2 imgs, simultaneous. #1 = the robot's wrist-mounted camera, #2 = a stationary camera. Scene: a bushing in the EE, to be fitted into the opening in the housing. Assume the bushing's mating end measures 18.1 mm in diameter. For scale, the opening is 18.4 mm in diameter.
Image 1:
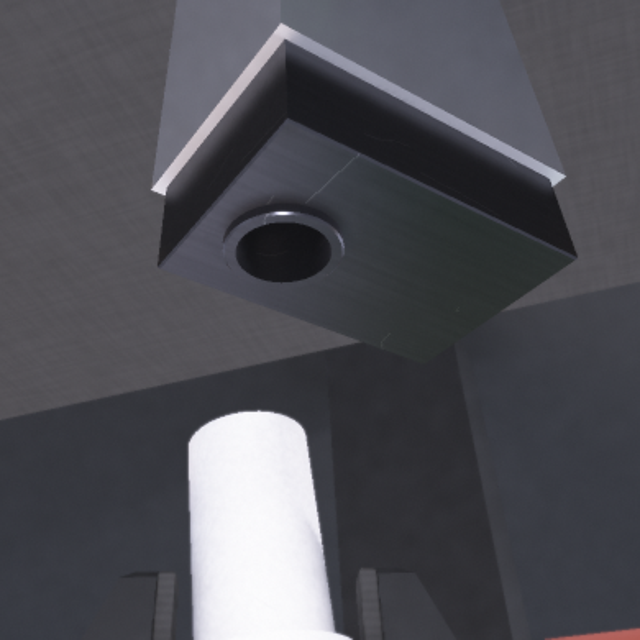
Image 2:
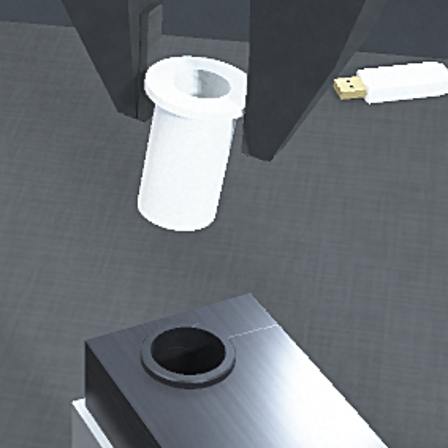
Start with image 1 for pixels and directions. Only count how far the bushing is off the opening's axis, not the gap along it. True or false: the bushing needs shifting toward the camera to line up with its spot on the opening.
False
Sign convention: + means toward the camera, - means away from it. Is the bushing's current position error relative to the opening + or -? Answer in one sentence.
The error is +.
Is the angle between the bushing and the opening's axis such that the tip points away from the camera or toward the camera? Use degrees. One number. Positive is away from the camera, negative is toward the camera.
5
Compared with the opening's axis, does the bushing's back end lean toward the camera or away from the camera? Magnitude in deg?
toward, 5 deg
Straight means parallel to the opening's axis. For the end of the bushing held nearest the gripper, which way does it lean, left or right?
right
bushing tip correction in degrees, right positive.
5
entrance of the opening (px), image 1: (283, 253)
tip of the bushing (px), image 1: (247, 444)
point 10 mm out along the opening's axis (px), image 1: (284, 297)
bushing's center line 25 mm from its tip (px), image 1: (263, 620)
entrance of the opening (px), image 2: (188, 350)
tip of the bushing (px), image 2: (176, 208)
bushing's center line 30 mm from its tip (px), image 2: (199, 94)
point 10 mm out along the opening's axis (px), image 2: (190, 318)
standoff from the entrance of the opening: 38.8 mm
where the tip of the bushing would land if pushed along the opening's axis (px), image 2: (169, 337)
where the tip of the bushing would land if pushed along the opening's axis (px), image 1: (250, 247)
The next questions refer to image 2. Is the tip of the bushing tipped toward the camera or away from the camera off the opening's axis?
toward
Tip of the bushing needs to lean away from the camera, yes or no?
Yes
